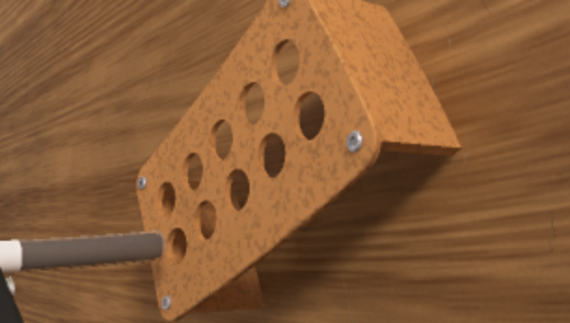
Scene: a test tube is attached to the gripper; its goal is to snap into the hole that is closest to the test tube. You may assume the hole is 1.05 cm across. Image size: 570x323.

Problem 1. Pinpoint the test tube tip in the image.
[160, 245]
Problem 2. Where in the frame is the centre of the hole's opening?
[176, 246]
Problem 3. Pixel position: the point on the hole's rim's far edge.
[166, 246]
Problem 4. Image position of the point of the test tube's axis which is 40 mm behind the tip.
[20, 256]
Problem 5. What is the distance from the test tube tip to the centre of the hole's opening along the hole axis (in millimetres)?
8.0 mm
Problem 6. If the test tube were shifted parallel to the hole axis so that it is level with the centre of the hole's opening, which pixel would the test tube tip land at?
[184, 245]
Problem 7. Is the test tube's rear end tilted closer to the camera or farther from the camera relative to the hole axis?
Farther
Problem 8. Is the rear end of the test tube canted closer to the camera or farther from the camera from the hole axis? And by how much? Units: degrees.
Farther, 3 deg
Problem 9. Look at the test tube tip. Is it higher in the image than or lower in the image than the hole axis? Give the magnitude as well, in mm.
Higher, 0.2 mm
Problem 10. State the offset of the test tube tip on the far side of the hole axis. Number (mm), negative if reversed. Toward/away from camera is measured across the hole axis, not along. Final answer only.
-3.9
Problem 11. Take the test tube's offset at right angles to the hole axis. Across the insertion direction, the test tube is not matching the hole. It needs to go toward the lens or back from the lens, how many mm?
Back from the lens, 3.9 mm.
